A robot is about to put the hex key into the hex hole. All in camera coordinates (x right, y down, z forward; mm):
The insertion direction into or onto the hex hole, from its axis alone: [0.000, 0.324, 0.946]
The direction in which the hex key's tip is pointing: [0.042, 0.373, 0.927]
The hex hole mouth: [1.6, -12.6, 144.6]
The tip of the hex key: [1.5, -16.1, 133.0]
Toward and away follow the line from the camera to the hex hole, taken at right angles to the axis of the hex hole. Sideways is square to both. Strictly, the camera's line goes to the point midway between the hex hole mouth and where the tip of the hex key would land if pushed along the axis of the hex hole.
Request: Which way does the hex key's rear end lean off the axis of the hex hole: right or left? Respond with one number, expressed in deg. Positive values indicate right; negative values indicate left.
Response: -2
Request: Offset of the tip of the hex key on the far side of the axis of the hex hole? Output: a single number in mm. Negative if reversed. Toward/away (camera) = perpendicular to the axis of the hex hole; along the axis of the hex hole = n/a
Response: -0.5
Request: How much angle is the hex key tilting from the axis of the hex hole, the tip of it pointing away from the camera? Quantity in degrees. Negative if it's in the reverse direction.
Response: -3
